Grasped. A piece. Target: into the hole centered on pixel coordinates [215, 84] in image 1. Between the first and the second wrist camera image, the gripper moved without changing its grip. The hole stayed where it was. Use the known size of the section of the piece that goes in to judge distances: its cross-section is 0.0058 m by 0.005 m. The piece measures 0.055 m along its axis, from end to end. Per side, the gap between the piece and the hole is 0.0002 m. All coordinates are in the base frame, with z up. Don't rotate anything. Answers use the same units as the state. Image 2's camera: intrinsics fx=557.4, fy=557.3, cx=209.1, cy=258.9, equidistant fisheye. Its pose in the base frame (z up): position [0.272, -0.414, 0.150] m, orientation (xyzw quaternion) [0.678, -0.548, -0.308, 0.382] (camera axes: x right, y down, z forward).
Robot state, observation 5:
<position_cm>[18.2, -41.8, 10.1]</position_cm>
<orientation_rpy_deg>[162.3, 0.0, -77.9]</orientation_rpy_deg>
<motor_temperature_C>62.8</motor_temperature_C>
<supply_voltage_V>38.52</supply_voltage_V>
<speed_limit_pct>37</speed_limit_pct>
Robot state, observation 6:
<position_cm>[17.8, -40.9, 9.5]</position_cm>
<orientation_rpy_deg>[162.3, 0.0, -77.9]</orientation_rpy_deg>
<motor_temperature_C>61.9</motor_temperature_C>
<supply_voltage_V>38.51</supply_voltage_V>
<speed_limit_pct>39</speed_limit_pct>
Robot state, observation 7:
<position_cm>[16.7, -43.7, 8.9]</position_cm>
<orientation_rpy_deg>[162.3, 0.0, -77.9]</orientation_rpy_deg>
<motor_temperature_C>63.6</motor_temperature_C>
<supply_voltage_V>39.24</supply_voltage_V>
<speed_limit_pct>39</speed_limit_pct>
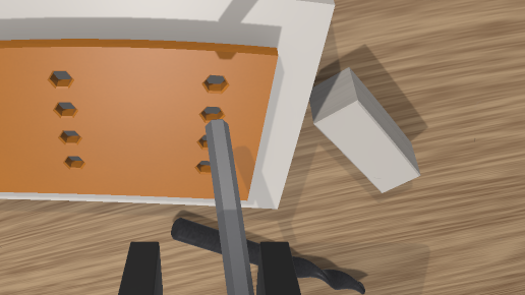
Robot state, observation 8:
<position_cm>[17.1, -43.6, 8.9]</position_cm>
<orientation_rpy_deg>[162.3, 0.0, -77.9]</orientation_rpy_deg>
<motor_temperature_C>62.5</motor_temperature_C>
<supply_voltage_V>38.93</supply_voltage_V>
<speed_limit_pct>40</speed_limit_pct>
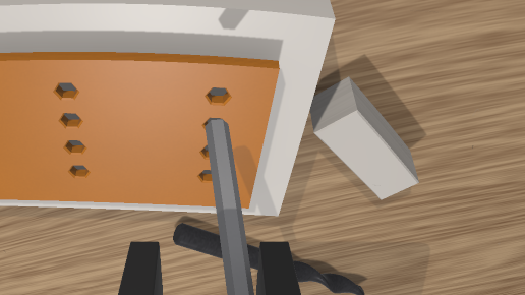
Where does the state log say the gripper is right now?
[17.1, -43.6, 8.9]

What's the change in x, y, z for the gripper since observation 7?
[0.4, 0.1, 0.0]

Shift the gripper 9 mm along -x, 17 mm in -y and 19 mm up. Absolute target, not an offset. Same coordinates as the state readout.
[16.2, -45.3, 10.8]
